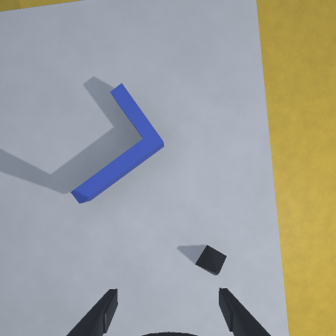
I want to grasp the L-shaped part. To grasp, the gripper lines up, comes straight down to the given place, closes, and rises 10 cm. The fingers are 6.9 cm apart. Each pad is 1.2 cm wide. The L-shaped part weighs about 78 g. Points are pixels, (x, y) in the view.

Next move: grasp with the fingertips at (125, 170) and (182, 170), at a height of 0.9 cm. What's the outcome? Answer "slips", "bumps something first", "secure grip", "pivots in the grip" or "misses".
bumps something first
